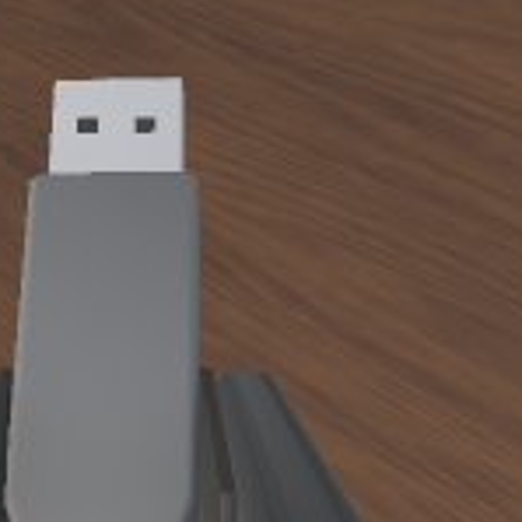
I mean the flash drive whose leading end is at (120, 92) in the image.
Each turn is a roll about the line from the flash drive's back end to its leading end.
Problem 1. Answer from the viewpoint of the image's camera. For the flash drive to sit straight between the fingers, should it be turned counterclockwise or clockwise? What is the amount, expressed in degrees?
clockwise, 5°
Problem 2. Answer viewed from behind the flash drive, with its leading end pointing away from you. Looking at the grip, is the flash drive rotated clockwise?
no
